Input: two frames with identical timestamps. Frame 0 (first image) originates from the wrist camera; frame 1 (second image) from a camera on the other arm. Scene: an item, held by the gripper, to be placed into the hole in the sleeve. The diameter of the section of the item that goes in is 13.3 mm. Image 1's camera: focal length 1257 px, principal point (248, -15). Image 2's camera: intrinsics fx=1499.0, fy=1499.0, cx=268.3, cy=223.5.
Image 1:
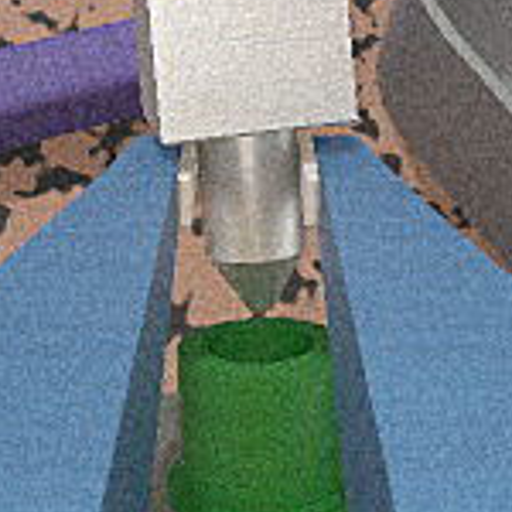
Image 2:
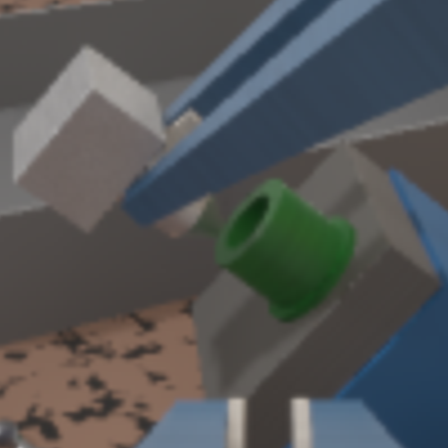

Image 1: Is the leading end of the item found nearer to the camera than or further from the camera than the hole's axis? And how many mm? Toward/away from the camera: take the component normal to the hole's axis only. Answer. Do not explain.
Further, 6 mm
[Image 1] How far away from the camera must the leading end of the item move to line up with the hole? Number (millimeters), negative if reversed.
-6
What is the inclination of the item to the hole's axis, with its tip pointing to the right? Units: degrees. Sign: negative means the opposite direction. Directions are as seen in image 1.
3
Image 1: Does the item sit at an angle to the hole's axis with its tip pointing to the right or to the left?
Right
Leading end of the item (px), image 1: (261, 308)
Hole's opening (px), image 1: (260, 344)
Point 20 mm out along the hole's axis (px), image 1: (254, 188)
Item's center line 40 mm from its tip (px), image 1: (234, 6)
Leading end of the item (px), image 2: (219, 231)
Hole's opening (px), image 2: (247, 221)
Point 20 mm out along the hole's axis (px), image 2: (173, 165)
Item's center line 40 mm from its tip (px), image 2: (65, 121)
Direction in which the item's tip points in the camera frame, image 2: [0.75, 0.54, 0.39]
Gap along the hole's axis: 3 mm
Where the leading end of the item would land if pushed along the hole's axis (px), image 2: (229, 238)
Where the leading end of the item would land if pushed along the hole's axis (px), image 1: (262, 329)
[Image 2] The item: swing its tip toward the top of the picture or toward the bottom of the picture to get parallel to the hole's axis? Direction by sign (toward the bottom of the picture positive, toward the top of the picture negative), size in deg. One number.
1
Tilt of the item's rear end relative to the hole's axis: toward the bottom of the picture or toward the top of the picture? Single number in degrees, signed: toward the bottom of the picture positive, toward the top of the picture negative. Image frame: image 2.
1
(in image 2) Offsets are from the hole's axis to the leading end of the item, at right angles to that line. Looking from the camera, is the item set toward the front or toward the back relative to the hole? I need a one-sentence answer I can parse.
It is set toward the back.
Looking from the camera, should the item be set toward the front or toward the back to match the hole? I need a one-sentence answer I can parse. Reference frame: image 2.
It should be set toward the front.
